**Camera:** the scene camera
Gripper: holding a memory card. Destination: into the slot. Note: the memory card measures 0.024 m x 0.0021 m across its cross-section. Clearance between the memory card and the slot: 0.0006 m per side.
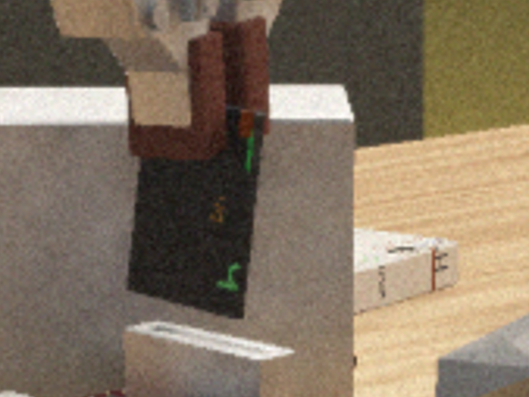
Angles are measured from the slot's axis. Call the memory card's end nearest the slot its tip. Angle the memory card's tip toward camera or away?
away

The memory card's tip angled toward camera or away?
toward

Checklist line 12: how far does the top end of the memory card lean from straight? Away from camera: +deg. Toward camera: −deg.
3.1°

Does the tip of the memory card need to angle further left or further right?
Further right

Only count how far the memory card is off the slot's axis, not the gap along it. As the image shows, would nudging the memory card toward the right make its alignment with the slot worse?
No

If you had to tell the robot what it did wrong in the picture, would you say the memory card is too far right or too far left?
I'd say it's too far left.
